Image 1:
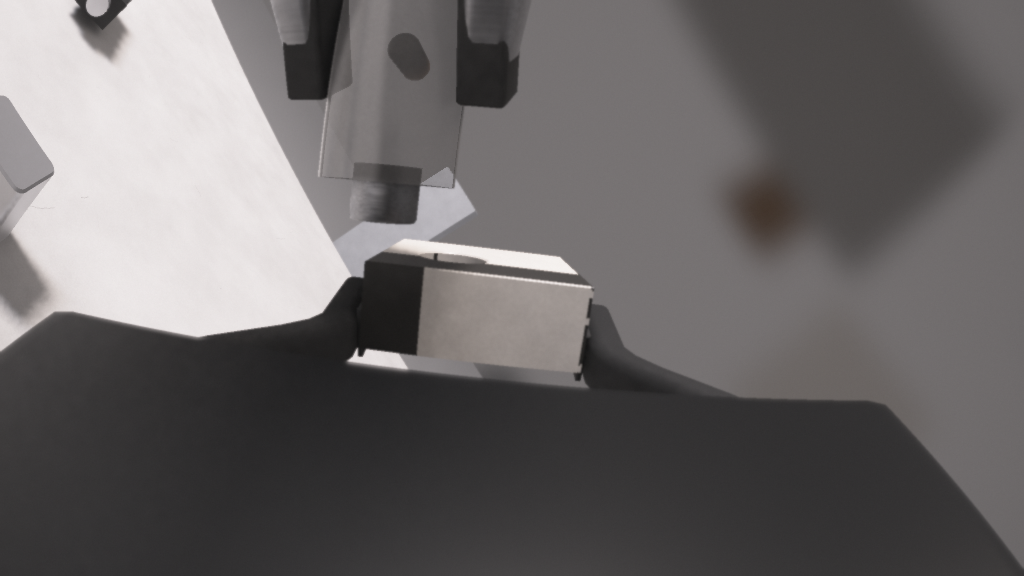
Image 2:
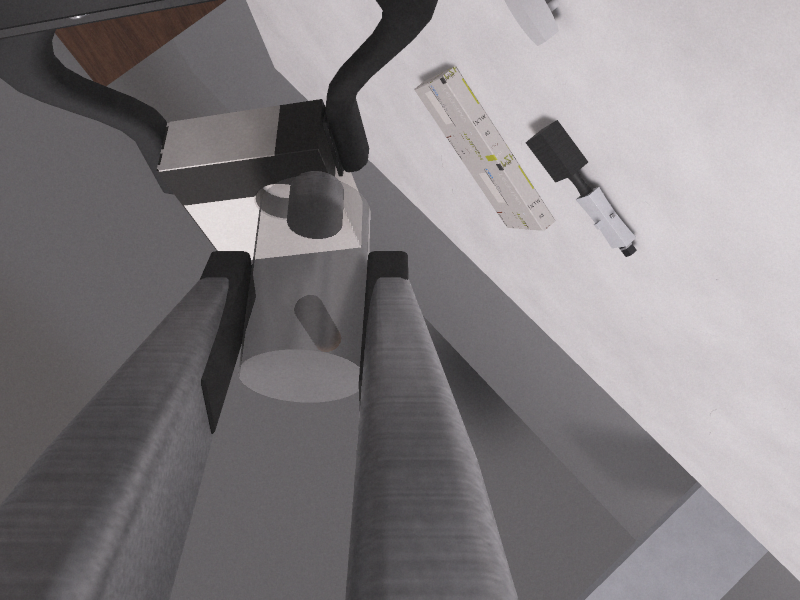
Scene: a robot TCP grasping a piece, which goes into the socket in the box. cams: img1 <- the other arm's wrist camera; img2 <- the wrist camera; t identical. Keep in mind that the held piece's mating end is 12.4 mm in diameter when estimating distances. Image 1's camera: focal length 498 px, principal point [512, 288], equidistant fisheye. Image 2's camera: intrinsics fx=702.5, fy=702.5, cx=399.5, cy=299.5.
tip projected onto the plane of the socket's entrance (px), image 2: [319, 165]

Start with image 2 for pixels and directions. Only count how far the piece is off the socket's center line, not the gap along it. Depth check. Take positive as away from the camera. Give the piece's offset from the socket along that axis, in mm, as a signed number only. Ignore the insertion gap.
-15.8

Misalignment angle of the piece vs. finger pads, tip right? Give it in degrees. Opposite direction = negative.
0
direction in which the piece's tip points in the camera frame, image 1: [-0.12, 0.97, 0.19]
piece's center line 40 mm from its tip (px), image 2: [305, 341]
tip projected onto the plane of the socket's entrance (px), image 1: [379, 257]
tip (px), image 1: [382, 220]
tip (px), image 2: [317, 188]

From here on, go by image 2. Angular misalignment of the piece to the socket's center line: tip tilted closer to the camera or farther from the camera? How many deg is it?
farther, 1 deg

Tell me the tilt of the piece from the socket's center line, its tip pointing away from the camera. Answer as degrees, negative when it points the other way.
1
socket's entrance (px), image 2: [283, 202]
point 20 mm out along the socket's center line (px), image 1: [464, 159]
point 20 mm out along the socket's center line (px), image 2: [276, 269]
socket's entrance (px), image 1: [453, 257]
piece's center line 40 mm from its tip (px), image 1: [410, 8]

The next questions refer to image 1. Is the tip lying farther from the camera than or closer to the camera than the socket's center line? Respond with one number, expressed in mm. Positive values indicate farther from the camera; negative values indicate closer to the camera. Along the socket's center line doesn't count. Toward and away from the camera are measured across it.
-10.1

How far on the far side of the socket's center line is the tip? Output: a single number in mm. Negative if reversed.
-10.1
